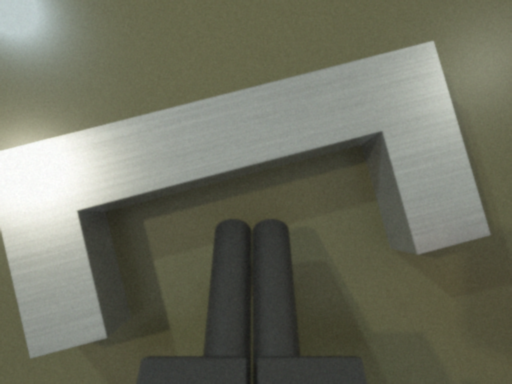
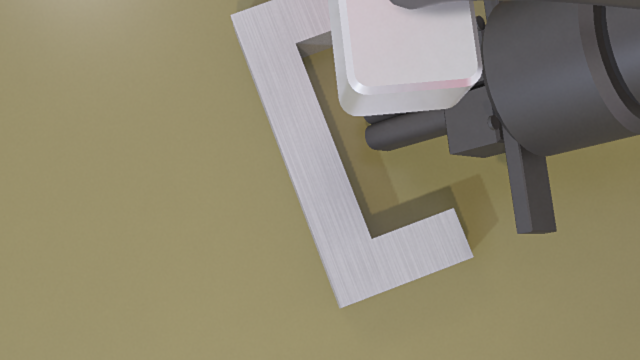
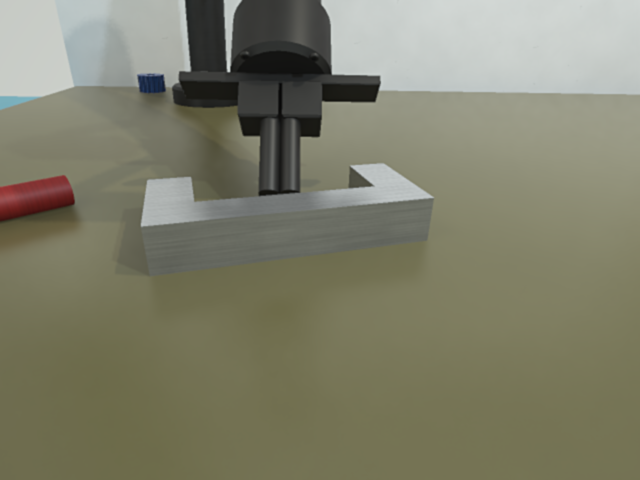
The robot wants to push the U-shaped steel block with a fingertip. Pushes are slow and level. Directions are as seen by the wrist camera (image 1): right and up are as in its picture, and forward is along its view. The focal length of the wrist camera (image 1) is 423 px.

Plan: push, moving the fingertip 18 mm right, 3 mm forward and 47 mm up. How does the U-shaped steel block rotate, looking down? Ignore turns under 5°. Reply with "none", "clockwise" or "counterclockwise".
counterclockwise

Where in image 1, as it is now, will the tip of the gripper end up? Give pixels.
(313, 78)
